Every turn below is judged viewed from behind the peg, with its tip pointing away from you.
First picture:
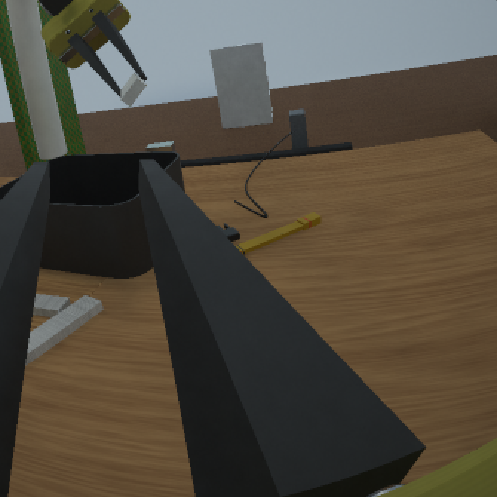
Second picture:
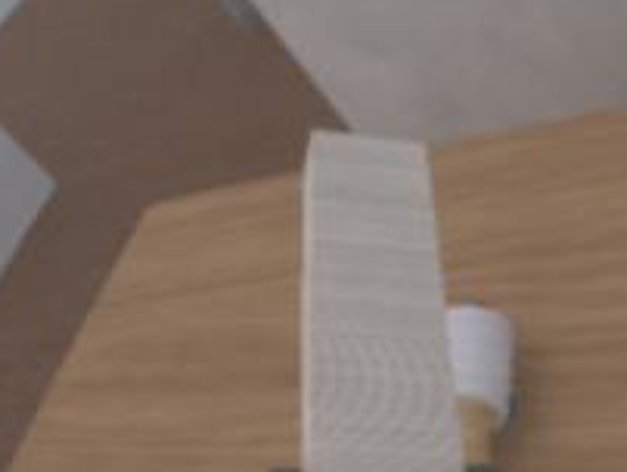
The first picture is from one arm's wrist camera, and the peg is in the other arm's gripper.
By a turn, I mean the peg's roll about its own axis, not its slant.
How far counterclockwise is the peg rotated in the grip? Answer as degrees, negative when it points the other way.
-12
